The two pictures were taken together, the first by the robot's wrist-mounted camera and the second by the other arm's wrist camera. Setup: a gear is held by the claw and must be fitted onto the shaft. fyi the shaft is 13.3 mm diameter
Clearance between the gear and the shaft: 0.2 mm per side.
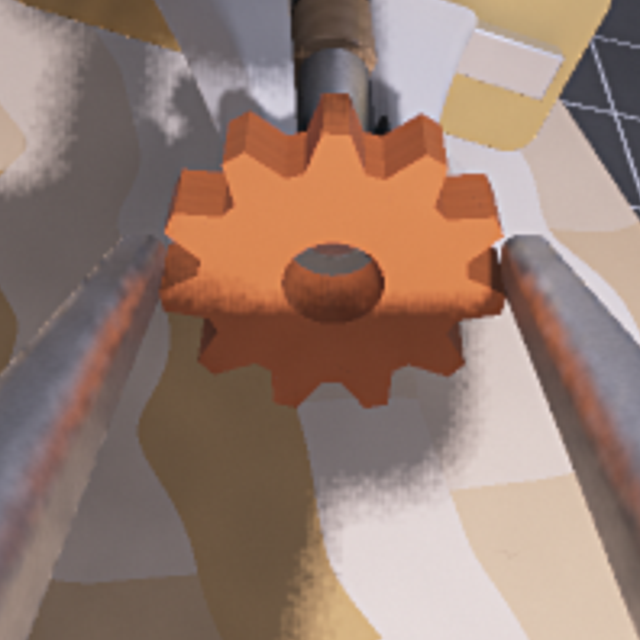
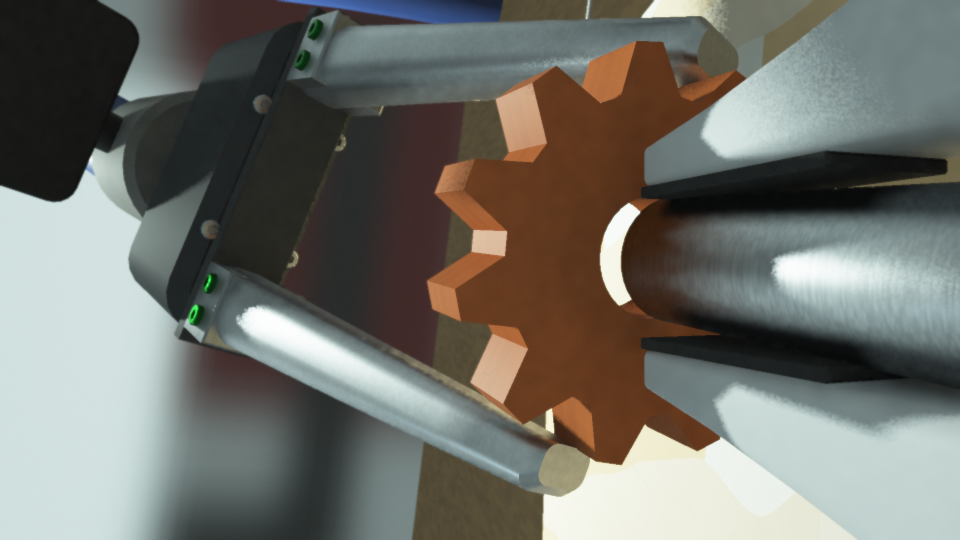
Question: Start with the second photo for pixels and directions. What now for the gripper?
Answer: It's lined up and straight, so guide it straight on.
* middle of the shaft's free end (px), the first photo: [333, 230]
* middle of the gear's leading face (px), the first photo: [333, 237]
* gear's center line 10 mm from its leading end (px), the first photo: [333, 281]
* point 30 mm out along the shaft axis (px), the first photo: [333, 375]
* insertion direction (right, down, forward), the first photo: [0.00, -0.54, 0.84]
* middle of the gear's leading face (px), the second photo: [655, 257]
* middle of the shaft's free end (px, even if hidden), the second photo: [664, 258]
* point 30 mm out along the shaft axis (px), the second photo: [548, 248]
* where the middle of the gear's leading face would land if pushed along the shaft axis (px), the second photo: [664, 258]
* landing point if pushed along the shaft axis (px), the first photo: [333, 230]
